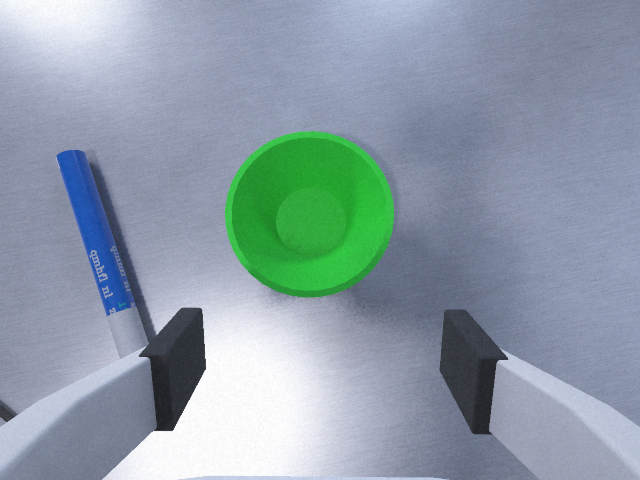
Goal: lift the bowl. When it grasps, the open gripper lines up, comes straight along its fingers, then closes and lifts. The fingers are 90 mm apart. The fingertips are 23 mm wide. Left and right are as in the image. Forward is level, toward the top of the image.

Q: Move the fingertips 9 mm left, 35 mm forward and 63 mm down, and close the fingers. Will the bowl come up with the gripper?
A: Yes.
